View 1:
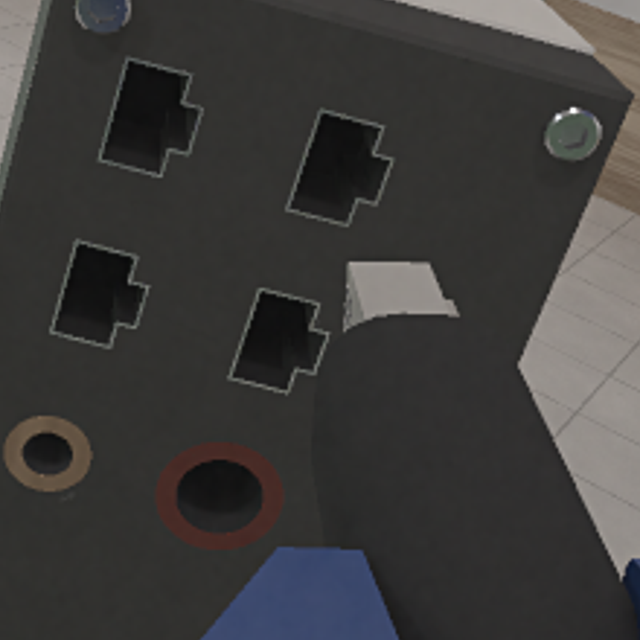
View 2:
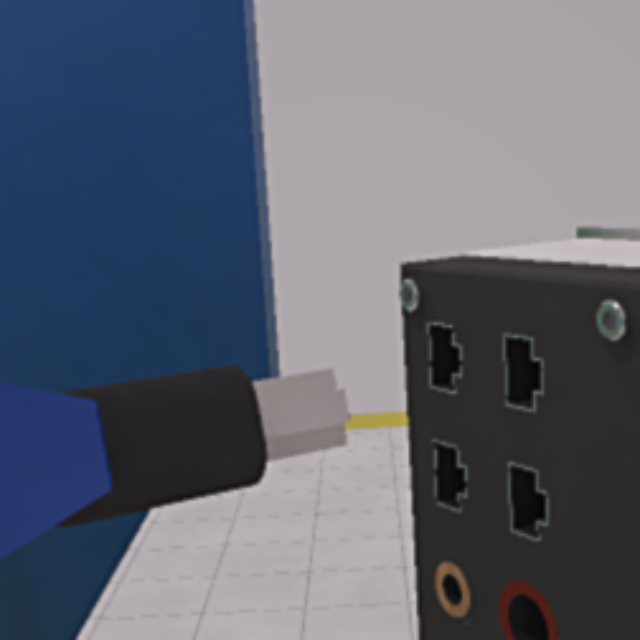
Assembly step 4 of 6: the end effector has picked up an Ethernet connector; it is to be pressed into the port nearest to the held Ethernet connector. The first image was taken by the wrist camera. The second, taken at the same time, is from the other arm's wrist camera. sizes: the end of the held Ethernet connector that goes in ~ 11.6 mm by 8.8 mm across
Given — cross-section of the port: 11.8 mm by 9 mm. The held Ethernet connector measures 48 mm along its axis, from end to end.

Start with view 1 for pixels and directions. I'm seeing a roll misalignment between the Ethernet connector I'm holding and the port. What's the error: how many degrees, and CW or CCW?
15° CCW

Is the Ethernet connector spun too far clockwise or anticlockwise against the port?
anticlockwise
